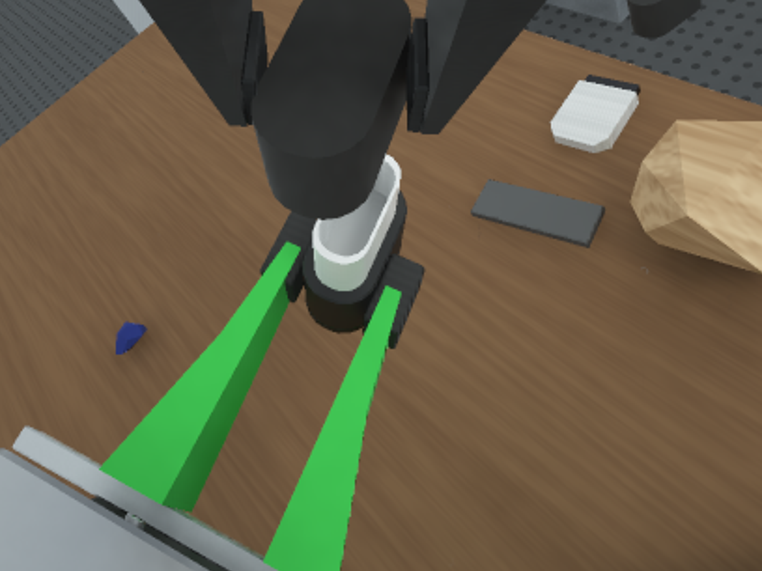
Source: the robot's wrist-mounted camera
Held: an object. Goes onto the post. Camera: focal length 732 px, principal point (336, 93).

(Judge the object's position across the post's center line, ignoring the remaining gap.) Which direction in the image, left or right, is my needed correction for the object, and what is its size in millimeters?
Right, 4.6 mm

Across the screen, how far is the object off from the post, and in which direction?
4.6 mm to the left

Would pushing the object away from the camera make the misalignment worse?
No

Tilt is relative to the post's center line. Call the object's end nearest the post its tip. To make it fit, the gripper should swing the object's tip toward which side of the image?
Left

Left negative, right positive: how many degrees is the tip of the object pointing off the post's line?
2°

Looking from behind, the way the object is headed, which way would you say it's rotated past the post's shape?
Counterclockwise.

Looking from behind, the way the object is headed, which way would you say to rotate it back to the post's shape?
Clockwise.

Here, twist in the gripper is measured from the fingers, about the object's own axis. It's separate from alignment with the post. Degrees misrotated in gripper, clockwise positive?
+18°

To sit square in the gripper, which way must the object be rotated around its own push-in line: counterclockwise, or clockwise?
It must be rotated counterclockwise, by 18 degrees.
